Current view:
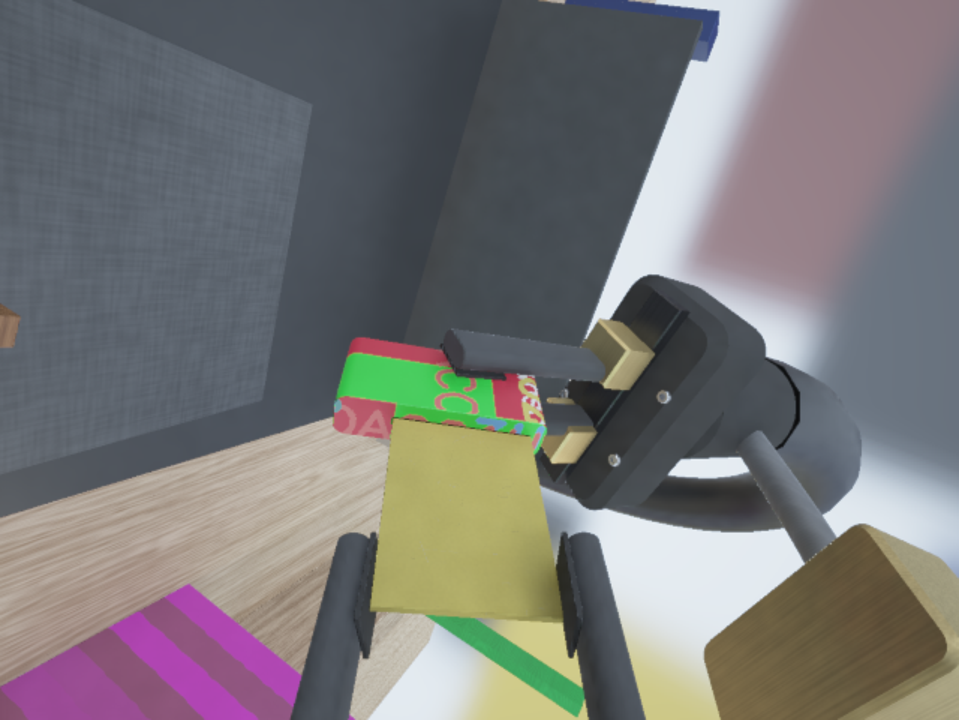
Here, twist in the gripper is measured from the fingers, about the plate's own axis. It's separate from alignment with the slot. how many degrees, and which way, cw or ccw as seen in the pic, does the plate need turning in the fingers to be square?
13° ccw

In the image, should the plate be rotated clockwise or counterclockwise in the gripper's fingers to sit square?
counterclockwise
